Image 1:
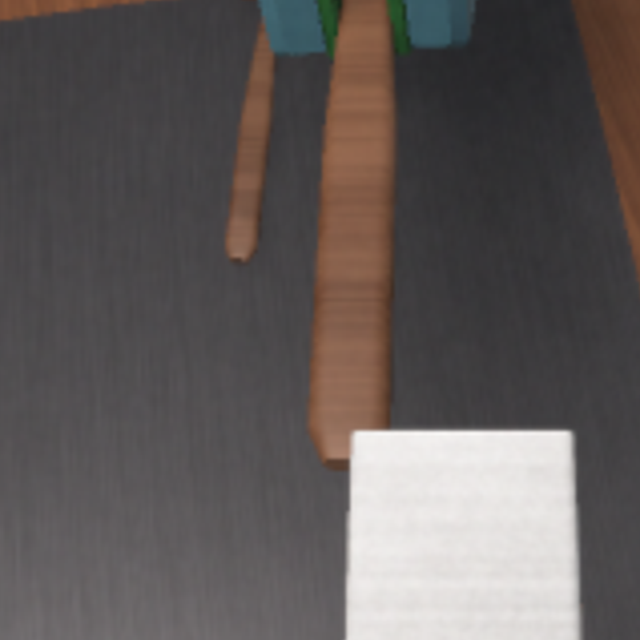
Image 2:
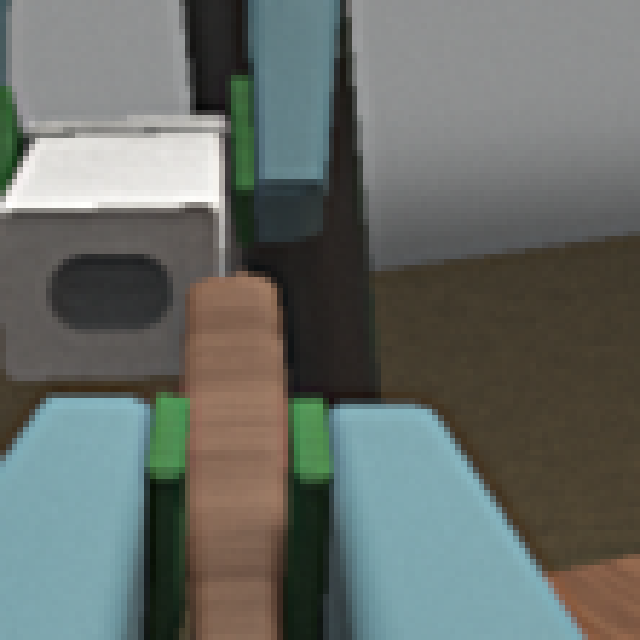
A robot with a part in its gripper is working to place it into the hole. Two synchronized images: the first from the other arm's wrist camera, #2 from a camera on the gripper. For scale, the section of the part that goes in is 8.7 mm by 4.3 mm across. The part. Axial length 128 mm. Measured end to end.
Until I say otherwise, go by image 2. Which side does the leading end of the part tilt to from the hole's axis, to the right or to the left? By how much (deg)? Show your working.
Leading end at (231, 288)
50 mm back along its center line: (233, 473)
If it were straight, that would be at (230, 470)
The difference has a component of 3.5 px to the right
At about 13.86 px/mm, that's 3.5 / 13.86 = 0.3 mm
Its tail end leans asin(0.3 / 50) = 0° that way
=> 0 degrees
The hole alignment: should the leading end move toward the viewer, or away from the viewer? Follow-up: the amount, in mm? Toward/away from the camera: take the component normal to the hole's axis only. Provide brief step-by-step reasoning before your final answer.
Image 2: leading end at (231, 288), hole at (110, 292)
Image 1: leading end at (347, 464), hole at (462, 469)
Let g be the gap along the axis, d the offset away from image 2's camera, and s the offset to the right in image 2
s ≈ 11.5 mm
In image 2 it looks -2.9 mm out along the axis: 0.27 g + 0.96 d - 0.11 s = -2.9
In image 1 it looks 0.6 mm out along the axis: 0.89 g - 0.44 d - 0.06 s = 0.6
Solving: g = 0.5 mm, d = -1.9 mm
=> 1.9 mm away
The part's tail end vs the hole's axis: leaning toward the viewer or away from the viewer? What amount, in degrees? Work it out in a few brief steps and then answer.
If it were straight, the part would be seen about 15° from end-on
It's seen about 15° from end-on
Its tail end leans 15 - 15 = 0°
=> 0 degrees
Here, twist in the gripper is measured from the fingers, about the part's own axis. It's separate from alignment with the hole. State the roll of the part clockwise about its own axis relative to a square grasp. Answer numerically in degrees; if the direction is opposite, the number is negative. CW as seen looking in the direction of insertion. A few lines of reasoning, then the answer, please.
Across its leading end, its midline runs from (204, 289) to (258, 287)
Square in the fingers, that would run from (204, 287) to (258, 289)
So it's rolled about 4° anticlockwise
=> -4
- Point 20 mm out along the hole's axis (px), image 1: (461, 305)
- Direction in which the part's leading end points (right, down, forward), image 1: [0.00, 0.91, -0.42]
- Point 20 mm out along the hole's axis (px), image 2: (96, 353)
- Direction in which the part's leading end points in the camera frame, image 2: [0.01, -0.23, 0.97]
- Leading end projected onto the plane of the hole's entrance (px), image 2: (231, 287)
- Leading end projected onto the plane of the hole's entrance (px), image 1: (347, 469)
